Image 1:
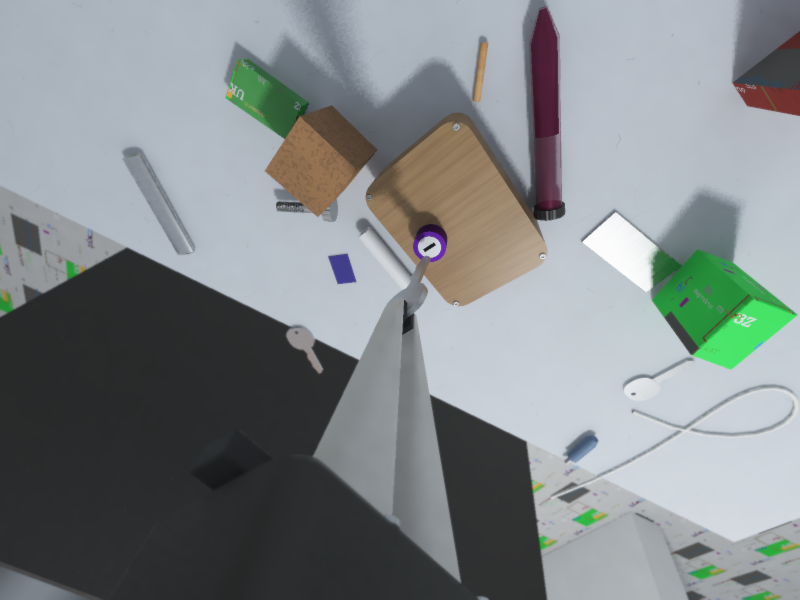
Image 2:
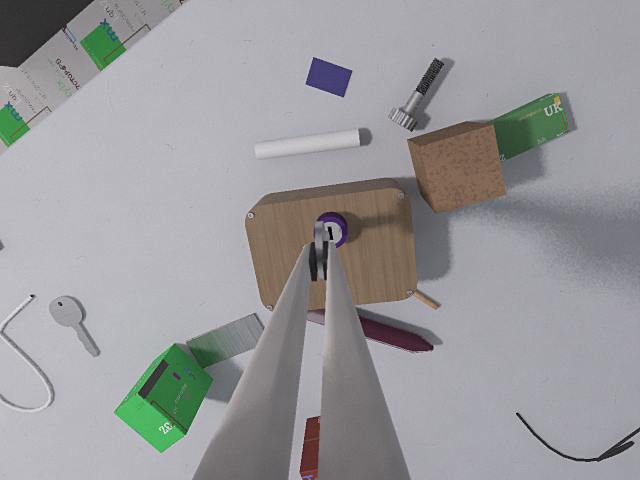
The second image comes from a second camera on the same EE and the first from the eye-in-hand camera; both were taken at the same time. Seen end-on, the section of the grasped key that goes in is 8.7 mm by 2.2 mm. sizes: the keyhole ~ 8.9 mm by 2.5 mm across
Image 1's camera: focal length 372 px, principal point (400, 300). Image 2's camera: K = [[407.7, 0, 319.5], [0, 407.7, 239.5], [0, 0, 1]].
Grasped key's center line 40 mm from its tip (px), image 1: (408, 295)
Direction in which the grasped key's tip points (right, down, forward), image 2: [0.07, -0.17, 0.98]
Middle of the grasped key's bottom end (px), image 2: (327, 234)
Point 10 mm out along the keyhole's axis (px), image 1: (427, 254)
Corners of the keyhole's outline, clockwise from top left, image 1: (422, 249), (433, 242), (436, 245), (425, 252)
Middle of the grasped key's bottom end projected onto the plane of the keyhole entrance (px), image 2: (328, 229)
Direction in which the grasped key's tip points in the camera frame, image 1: [0.28, -0.59, 0.75]
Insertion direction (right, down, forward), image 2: [0.07, -0.31, 0.95]
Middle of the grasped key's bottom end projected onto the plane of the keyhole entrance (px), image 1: (427, 250)
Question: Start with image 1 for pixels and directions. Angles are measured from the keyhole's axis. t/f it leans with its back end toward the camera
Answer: false
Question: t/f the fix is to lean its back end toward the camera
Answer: true
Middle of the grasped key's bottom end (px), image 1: (425, 257)
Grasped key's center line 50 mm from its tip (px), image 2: (321, 250)
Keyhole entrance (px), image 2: (330, 233)
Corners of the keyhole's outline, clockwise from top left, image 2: (327, 226), (331, 226), (333, 239), (329, 240)
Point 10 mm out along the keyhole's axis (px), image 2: (329, 238)
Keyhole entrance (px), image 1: (429, 247)
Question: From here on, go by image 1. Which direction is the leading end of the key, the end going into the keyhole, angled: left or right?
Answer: right
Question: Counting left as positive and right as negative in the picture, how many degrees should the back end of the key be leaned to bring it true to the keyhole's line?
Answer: -6°
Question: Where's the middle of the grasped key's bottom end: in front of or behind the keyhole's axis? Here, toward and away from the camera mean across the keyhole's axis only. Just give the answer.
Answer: Behind
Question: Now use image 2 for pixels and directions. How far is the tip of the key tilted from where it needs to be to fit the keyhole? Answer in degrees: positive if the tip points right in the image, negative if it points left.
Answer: +2°
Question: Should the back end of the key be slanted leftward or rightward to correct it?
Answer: It should be slanted rightward.
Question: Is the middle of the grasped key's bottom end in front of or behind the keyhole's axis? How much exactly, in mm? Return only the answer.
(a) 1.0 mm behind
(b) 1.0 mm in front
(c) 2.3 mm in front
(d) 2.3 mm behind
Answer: c
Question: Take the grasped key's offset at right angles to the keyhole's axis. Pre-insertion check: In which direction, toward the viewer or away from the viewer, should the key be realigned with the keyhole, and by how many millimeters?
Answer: Away from the viewer, 2.3 mm
